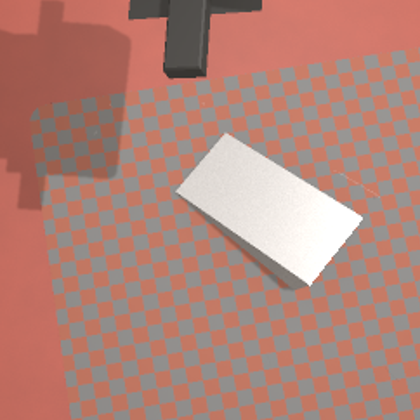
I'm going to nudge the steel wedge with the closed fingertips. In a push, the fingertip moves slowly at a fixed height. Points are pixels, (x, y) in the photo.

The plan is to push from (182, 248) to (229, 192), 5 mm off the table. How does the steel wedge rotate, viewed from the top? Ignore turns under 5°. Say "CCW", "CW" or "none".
CW
